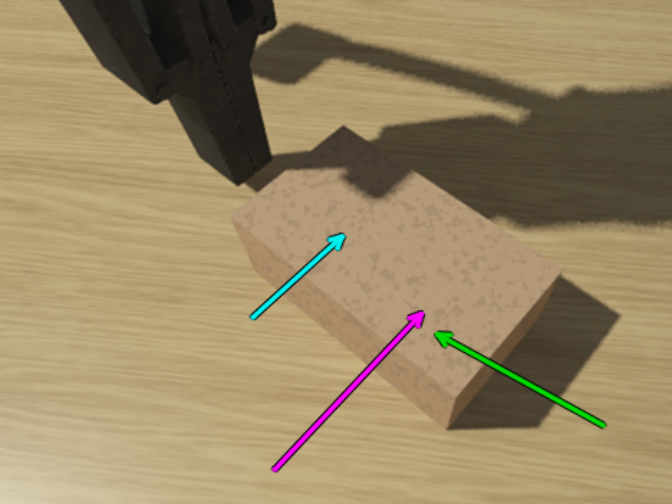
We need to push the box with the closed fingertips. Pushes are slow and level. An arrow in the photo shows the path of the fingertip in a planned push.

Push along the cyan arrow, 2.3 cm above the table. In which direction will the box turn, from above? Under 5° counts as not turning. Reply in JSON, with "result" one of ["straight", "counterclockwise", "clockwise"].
{"result": "clockwise"}
